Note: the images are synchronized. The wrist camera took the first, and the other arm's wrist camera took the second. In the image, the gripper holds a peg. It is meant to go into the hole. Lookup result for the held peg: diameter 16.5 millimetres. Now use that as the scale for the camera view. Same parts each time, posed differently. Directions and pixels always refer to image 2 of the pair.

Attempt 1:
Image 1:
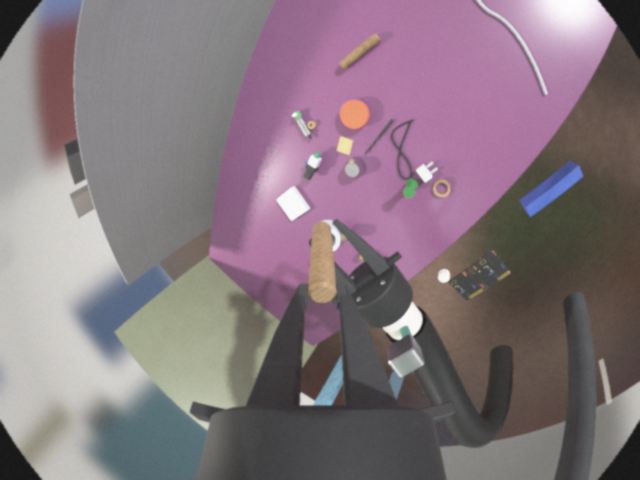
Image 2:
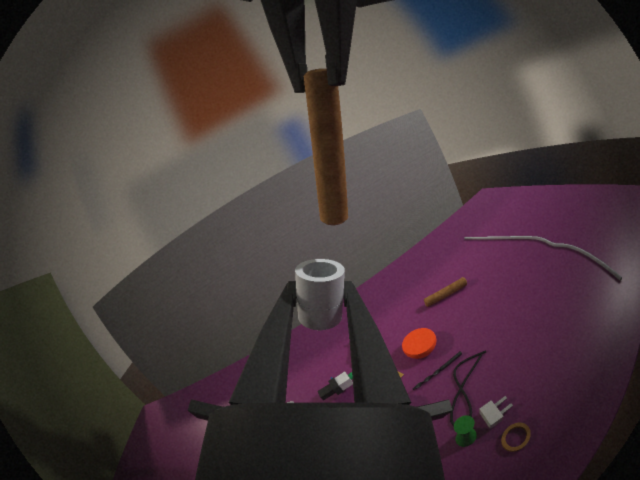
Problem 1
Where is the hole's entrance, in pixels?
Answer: [319, 269]

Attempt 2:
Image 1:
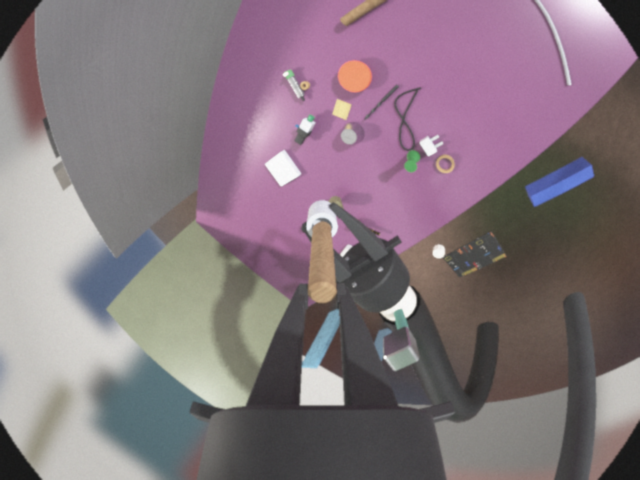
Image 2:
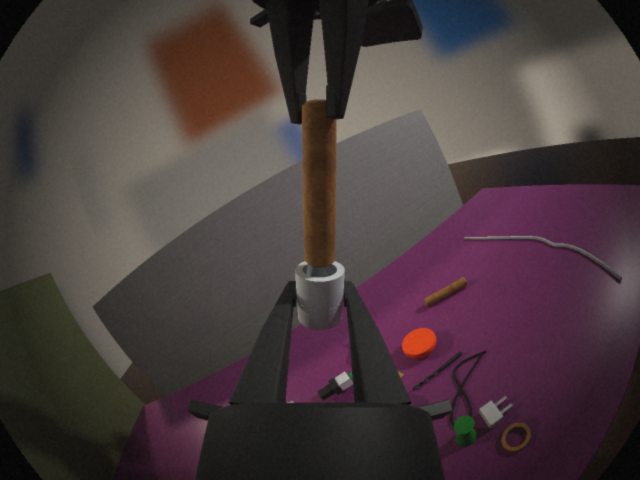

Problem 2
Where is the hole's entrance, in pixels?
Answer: [319, 269]

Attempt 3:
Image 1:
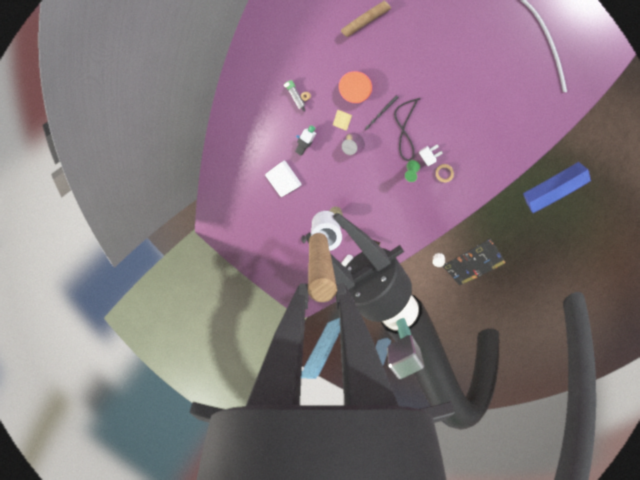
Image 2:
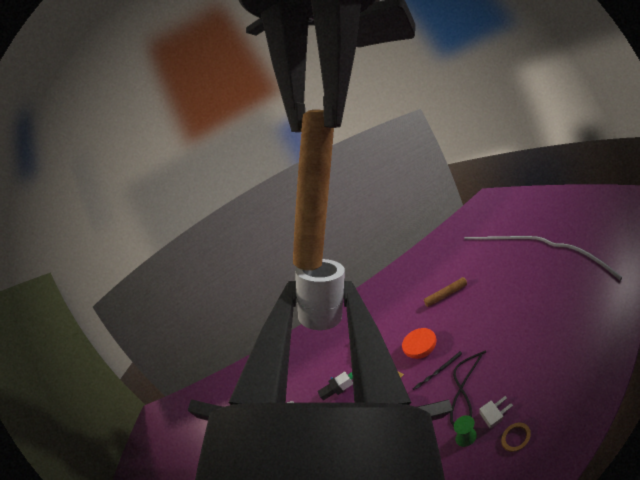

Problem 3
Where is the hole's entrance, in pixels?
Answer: [319, 269]

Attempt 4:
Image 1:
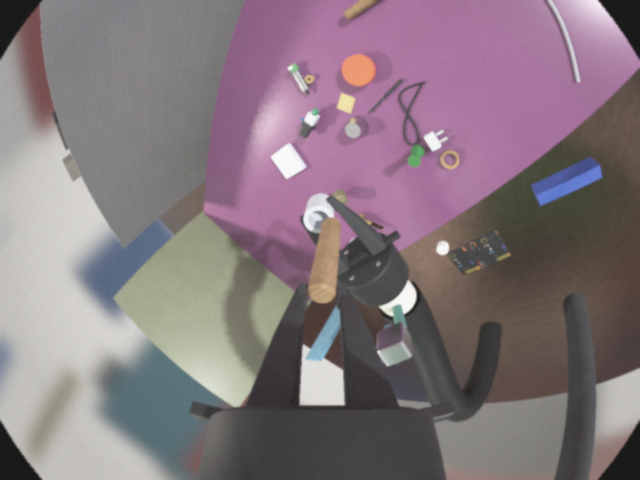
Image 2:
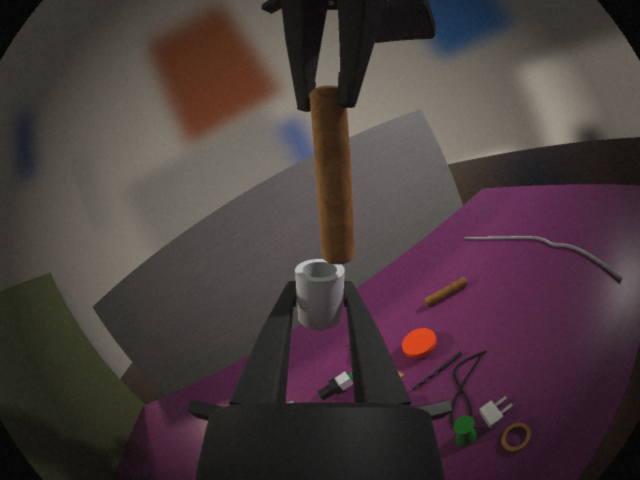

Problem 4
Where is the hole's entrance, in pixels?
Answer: [319, 269]
